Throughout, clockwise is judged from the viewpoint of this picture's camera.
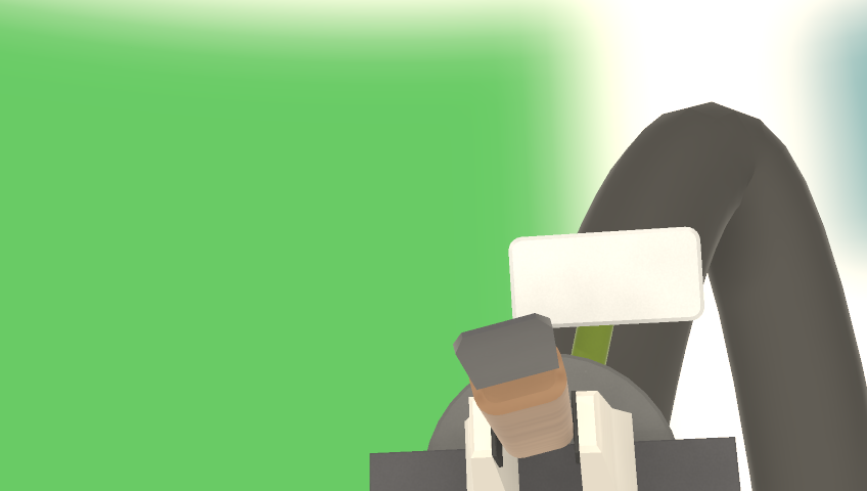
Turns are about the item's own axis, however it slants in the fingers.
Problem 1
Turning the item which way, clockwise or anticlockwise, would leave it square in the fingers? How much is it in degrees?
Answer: 12.0° clockwise
